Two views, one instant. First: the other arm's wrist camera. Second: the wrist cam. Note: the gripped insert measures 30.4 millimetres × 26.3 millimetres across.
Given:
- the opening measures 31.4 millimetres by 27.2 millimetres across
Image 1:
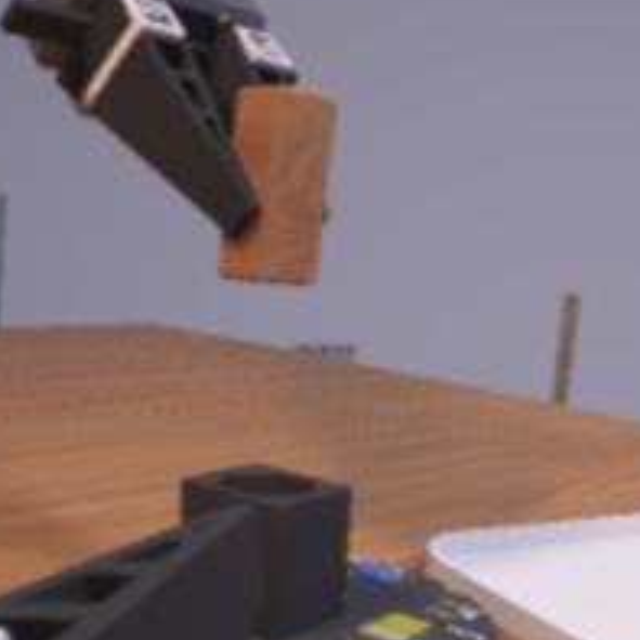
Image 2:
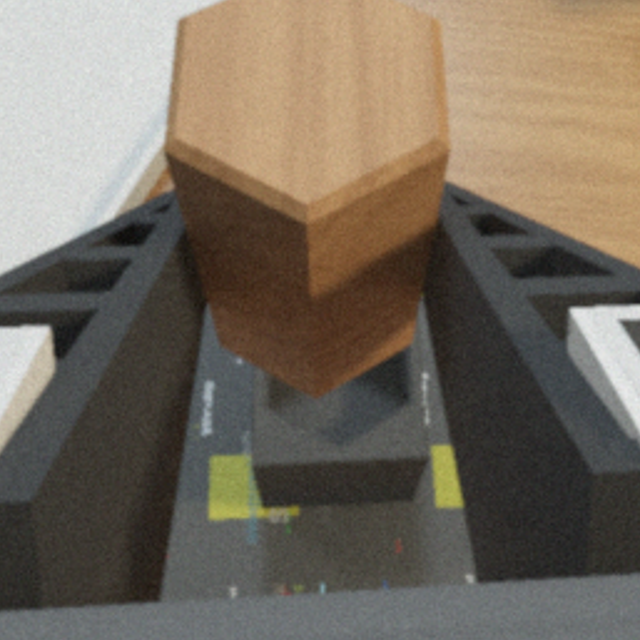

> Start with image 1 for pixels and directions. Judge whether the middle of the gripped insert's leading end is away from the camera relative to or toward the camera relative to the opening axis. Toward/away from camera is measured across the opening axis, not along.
Away
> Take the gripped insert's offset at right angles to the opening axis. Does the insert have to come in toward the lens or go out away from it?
in
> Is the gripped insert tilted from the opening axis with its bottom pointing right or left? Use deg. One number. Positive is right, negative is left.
0
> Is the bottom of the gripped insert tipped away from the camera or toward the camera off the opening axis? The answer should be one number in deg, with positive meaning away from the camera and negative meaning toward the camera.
0
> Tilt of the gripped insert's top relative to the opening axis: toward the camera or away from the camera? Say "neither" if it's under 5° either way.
neither
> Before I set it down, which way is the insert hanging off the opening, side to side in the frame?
Left
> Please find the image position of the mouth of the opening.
[267, 482]
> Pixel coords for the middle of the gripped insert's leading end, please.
[267, 281]
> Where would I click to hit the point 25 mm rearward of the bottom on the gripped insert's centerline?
[276, 195]
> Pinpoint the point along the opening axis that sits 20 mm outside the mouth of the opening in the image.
[271, 413]
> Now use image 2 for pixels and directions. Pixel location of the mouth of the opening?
[337, 363]
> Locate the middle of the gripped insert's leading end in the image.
[317, 296]
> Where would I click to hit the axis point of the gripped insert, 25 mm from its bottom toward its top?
[314, 216]
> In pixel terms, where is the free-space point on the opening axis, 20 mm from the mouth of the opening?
[339, 327]
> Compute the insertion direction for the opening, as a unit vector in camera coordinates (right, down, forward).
[-0.06, 0.52, 0.85]
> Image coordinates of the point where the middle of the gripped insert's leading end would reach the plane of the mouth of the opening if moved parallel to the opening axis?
[318, 409]
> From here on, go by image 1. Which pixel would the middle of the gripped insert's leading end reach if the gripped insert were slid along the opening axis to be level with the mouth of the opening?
[253, 474]
